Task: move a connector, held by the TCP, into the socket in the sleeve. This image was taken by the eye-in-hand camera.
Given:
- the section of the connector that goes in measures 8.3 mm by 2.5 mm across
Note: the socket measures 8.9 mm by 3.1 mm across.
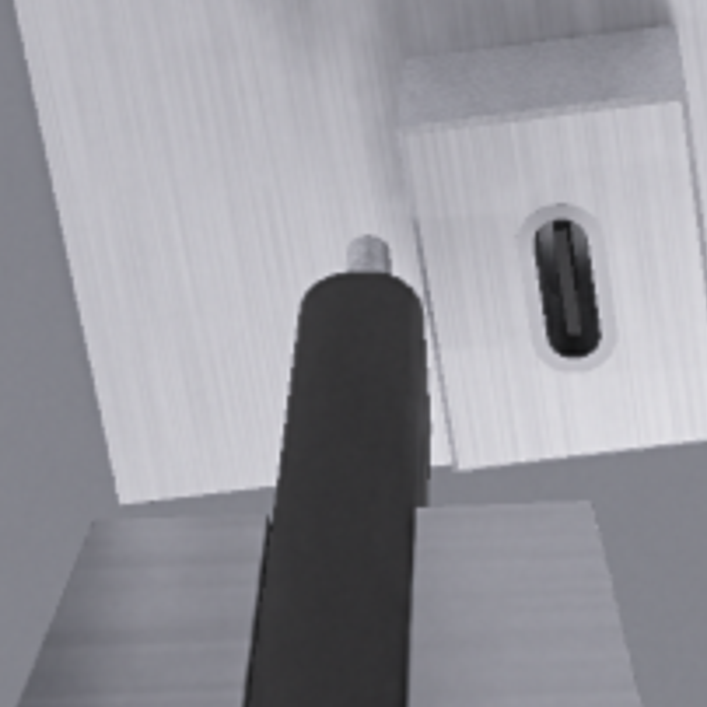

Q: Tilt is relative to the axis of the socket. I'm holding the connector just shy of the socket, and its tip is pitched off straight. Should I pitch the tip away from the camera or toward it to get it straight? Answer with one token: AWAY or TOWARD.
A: AWAY

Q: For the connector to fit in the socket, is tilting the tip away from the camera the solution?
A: Yes

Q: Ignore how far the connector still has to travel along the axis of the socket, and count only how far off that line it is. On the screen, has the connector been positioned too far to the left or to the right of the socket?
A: It has been positioned too far to the left.

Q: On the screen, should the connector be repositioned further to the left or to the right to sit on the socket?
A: It should be repositioned further to the right.

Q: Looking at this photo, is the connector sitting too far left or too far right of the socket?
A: It's sitting too far left.

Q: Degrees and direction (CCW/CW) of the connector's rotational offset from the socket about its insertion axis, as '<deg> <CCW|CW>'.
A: 6 CW

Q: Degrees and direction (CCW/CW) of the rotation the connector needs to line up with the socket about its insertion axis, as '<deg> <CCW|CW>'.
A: 6 CCW

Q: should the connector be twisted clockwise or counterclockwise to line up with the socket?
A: counterclockwise
